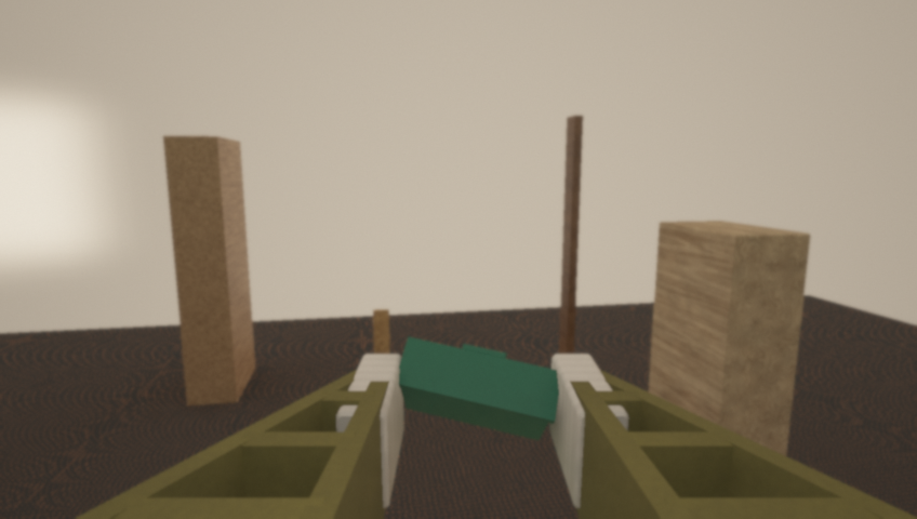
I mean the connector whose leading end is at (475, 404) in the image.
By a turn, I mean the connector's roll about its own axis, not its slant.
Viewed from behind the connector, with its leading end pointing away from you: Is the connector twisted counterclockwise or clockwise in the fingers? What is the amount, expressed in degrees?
13.4 deg clockwise
